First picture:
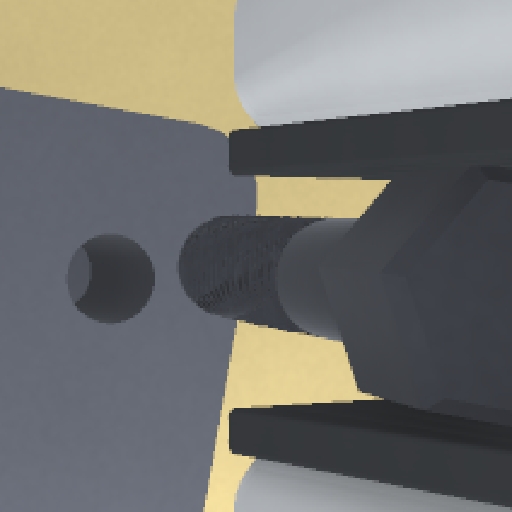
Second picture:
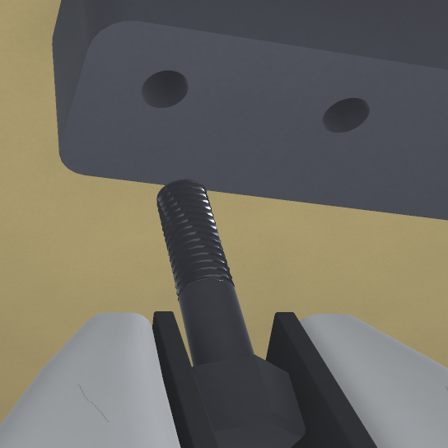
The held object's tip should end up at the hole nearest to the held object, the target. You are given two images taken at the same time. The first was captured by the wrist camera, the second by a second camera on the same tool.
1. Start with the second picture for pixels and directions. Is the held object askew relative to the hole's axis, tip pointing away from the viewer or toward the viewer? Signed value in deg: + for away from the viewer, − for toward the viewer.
-0.5

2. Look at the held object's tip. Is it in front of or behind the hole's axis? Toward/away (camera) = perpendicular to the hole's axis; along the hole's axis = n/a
in front

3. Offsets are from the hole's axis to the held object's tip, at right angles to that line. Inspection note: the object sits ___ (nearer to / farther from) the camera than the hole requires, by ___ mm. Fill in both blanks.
Nearer to, 1.0 mm
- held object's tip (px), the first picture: (225, 266)
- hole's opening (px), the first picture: (110, 278)
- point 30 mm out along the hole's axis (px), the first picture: (277, 299)
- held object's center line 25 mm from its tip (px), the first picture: (452, 292)
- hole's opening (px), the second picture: (164, 89)
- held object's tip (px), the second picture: (180, 195)
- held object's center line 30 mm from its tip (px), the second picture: (245, 444)
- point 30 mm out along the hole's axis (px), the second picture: (207, 255)
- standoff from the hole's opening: 21.3 mm
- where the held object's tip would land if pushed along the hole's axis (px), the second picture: (154, 86)
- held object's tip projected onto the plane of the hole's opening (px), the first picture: (117, 258)

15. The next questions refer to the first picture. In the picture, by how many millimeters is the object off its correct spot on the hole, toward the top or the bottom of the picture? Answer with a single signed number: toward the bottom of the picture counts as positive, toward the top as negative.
-1.5 mm

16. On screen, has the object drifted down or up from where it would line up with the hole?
Up
